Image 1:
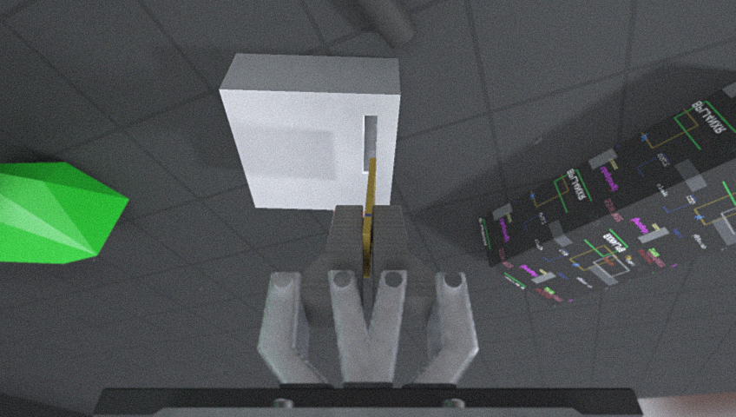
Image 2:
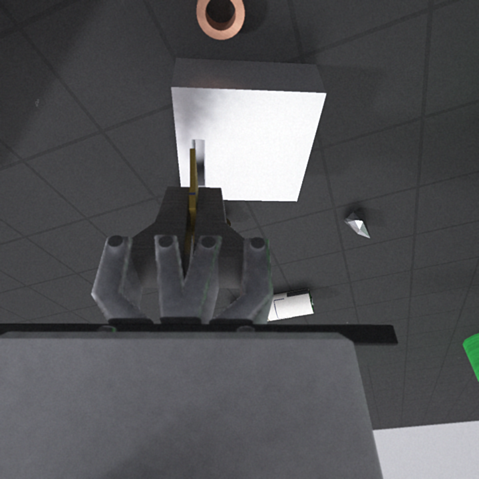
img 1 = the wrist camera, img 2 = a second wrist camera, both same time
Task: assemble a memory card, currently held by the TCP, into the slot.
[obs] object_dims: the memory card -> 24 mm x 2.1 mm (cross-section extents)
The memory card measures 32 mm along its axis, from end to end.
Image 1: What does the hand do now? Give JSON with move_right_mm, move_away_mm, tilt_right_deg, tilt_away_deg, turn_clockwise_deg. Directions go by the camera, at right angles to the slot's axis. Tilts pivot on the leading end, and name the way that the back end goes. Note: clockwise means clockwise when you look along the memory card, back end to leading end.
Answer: {"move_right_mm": -1.2, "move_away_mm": -6.4, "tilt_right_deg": 3, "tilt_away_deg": 0, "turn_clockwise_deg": 1}
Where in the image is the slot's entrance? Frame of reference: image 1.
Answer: (370, 146)
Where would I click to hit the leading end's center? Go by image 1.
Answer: (372, 182)
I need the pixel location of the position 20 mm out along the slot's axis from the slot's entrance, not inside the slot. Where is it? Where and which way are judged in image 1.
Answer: (369, 186)
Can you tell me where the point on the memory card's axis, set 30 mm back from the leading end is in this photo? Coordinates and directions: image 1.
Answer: (366, 252)
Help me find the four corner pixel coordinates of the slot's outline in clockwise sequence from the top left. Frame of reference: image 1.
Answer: (364, 116), (377, 116), (374, 172), (363, 172)
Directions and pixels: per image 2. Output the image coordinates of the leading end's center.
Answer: (194, 171)
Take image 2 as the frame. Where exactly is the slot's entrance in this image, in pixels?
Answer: (199, 165)
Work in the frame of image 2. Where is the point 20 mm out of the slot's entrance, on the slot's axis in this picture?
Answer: (197, 196)
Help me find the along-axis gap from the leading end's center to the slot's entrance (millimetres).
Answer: 11.8 mm
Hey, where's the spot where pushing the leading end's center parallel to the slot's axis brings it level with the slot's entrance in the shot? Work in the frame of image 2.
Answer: (195, 153)
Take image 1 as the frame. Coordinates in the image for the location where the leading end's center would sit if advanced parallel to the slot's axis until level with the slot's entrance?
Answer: (373, 159)
